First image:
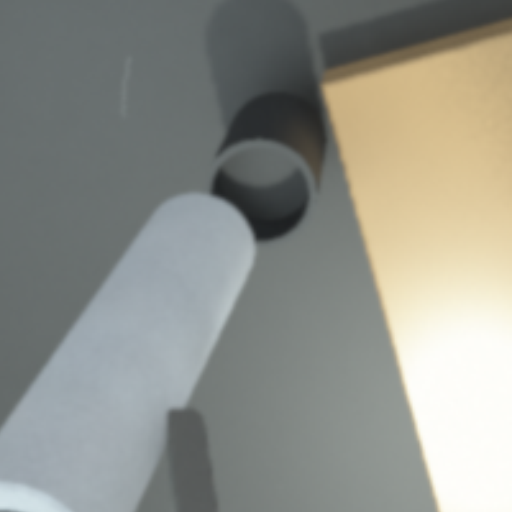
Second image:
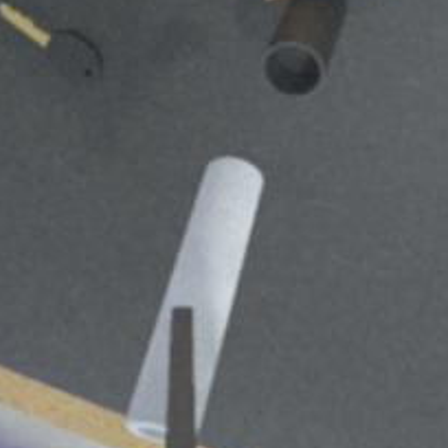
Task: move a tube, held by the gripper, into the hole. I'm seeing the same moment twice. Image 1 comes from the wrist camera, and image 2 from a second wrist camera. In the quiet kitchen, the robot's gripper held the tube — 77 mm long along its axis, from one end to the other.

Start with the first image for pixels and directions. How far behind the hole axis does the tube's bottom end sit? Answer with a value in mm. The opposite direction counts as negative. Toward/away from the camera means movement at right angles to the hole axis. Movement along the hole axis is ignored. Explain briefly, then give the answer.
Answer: The first image: tip at [199, 245], hole at [259, 195]
The second image: tip at [234, 177], hole at [292, 71]
Let g be the gap along the axis, d the offset away from the first image's camera, and s the offset to the right in the first image
s ≈ -6.4 mm
In the first image it looks 9.9 mm out along the axis: 0.32 g + 0.95 d + 0.04 s = 9.9
In the second image it looks 32.2 mm out along the axis: 0.6 g - 0.8 s = 32.2
Solving: g = 45.1 mm, d = -4.5 mm
=> -4.5

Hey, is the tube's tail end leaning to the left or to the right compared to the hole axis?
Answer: left

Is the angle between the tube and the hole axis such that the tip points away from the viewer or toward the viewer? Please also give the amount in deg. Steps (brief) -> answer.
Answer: Tip at [199, 245]
50 mm back along its center line: [98, 417]
If it were straight, that would be at [136, 396]
The difference has a component of 34.2 px away from the viewer
At about 7.62 px/mm, that's 34.2 / 7.62 = 4.5 mm
Its tail end leans asin(4.5 / 50) = 5° that way, so its tip points toward the viewer
=> 5 degrees toward

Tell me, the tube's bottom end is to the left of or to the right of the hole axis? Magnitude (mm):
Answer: 6.4 mm left
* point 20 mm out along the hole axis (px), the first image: [247, 230]
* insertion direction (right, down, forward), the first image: [0.21, -0.37, 0.91]
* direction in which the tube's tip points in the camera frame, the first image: [0.29, -0.42, 0.86]
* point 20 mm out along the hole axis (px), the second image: [276, 111]
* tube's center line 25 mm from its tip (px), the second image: [213, 248]
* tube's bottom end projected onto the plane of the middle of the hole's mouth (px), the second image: [273, 82]
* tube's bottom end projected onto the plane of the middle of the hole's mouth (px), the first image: [234, 161]
